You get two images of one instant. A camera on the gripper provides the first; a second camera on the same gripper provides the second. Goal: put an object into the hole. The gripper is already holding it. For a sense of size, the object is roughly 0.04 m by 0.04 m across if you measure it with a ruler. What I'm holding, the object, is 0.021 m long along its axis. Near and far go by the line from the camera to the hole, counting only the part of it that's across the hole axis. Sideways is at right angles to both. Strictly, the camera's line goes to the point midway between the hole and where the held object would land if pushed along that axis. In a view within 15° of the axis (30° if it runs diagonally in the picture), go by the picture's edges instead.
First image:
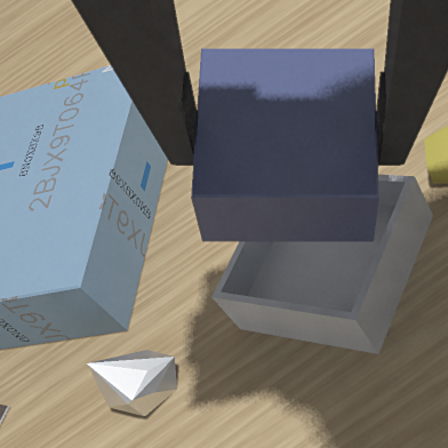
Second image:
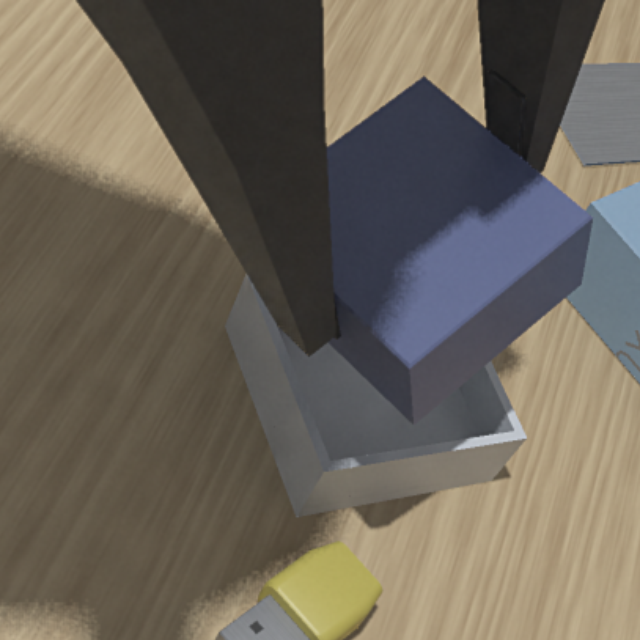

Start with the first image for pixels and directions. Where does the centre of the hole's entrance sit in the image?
(312, 237)
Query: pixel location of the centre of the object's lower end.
(289, 170)
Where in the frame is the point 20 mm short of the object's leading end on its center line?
(286, 120)
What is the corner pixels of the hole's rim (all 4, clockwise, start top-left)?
(278, 173), (405, 181), (351, 312), (220, 292)
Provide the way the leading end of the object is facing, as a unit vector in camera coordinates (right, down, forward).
[0.00, 0.40, 0.92]
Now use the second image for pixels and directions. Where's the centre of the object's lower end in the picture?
(420, 282)
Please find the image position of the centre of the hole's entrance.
(388, 356)
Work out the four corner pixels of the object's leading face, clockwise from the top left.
(263, 278), (426, 154), (577, 285), (414, 423)
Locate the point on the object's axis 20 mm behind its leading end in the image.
(417, 214)
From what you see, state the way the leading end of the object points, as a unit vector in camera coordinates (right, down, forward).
[0.00, 0.40, 0.92]
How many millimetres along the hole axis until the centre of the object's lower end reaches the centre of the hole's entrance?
26.5 mm
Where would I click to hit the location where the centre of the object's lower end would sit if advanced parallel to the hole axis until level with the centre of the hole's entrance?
(370, 366)
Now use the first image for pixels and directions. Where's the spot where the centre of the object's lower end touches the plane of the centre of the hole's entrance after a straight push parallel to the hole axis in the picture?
(329, 233)
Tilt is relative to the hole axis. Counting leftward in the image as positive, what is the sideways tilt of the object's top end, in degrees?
-15°
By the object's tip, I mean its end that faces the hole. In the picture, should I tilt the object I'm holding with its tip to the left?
No
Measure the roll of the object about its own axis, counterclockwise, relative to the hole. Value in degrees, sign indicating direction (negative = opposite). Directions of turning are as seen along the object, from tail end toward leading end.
21
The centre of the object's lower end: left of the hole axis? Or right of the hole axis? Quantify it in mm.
right, 4.5 mm
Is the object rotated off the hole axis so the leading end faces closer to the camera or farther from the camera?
farther
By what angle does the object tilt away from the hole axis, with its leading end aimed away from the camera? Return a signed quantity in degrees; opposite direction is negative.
19
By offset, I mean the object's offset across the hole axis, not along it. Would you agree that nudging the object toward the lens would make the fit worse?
Yes
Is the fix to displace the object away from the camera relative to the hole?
Yes
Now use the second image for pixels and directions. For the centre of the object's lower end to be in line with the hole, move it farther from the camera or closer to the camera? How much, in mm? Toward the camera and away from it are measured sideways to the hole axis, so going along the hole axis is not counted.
farther, 4.7 mm
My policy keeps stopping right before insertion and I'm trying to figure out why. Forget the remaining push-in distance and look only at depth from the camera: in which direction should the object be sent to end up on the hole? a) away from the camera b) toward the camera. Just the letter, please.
a
